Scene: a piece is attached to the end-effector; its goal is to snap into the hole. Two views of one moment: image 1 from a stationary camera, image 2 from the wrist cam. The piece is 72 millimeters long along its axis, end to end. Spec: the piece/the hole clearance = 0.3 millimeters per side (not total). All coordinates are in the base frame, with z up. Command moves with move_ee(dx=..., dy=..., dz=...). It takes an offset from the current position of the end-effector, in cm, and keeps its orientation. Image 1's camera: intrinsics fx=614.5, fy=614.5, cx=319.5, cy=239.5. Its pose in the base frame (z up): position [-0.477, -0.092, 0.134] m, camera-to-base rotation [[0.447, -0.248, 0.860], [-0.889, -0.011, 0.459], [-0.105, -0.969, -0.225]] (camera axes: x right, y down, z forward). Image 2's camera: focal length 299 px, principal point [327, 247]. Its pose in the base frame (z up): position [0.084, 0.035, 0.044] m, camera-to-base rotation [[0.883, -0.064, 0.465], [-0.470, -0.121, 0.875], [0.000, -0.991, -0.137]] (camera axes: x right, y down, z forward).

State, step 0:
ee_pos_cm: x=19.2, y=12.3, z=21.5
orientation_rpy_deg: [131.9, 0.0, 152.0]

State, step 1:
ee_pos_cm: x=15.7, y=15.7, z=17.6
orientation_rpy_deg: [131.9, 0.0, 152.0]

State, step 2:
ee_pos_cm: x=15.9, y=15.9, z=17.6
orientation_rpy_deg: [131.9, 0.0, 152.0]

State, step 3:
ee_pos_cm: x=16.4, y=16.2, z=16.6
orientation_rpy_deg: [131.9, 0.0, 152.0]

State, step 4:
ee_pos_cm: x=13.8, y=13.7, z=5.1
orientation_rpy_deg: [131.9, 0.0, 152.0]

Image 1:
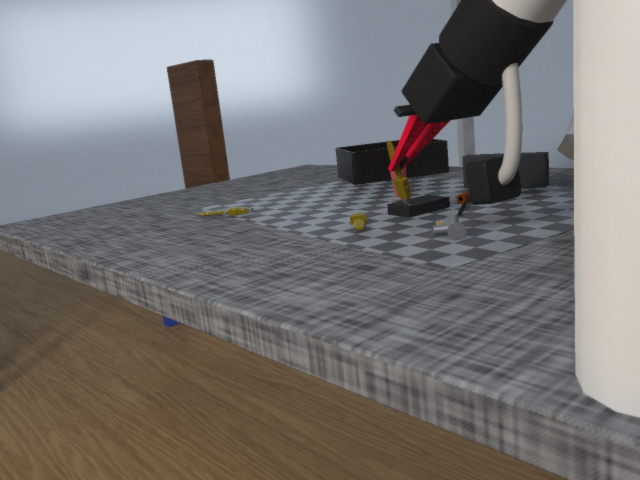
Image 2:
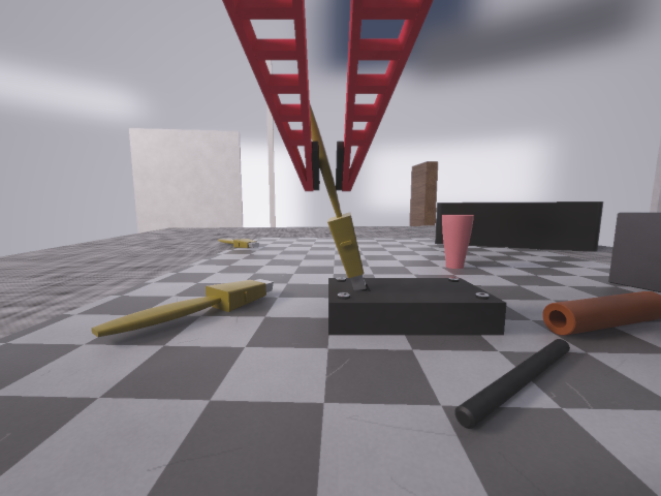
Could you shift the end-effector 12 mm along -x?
move_ee(dx=-1.2, dy=0.0, dz=0.0)
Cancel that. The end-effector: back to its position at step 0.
move_ee(dx=5.4, dy=-1.4, dz=16.4)
